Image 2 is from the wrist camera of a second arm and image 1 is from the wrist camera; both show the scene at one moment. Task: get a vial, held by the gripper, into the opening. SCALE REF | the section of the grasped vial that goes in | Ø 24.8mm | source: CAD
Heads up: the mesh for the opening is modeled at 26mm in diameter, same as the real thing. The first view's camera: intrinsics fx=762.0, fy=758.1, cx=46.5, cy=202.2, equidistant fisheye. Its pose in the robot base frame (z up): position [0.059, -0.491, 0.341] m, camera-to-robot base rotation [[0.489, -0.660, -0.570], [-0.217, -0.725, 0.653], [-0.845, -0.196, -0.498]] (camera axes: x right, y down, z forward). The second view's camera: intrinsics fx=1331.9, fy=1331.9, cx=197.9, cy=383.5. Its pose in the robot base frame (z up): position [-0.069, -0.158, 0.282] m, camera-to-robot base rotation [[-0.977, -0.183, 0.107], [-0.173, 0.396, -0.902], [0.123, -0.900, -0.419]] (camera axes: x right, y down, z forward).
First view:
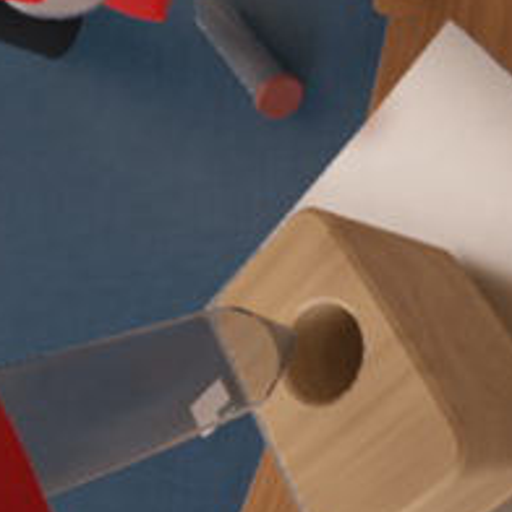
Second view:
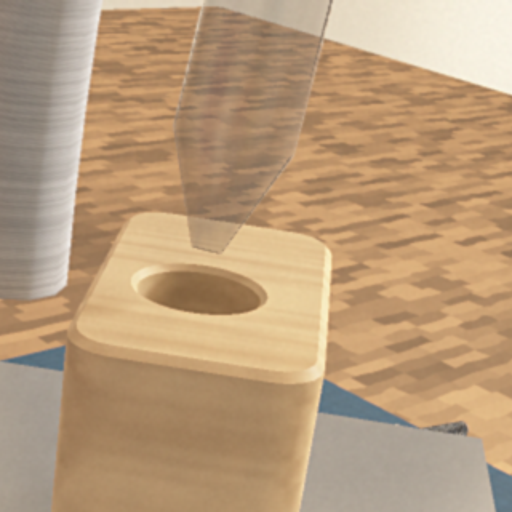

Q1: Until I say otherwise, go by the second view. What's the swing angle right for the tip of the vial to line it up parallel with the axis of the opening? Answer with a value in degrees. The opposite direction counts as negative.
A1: 6

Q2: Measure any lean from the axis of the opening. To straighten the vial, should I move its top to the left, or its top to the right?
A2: Top to the left

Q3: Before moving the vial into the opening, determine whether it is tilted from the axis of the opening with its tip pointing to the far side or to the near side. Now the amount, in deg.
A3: near side, 17°

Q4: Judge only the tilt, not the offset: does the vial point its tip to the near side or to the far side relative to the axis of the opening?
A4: near side

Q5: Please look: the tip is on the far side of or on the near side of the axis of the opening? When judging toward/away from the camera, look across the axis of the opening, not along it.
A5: near side

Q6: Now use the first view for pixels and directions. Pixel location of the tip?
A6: (287, 338)

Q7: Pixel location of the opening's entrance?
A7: (319, 351)

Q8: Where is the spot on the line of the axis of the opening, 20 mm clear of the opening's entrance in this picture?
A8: (268, 346)

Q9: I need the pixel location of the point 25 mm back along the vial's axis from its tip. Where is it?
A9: (226, 361)

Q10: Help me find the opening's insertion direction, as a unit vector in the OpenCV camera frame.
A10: [0.84, 0.20, 0.50]

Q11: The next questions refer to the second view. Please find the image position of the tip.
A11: (206, 250)

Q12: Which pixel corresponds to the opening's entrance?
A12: (199, 288)

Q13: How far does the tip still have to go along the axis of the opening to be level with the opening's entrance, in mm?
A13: 9.7 mm

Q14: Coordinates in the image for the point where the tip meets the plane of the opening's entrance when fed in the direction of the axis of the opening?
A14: (200, 295)

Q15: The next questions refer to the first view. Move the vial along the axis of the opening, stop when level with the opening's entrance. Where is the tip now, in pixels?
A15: (311, 341)

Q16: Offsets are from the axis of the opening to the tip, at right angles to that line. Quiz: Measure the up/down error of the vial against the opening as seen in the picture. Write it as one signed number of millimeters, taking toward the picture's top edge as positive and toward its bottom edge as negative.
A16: +2.5 mm

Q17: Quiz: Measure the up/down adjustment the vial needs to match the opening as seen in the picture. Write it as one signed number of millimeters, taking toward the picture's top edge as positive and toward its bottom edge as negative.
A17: -2.5 mm

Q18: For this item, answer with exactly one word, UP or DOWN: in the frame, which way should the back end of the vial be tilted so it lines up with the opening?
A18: UP
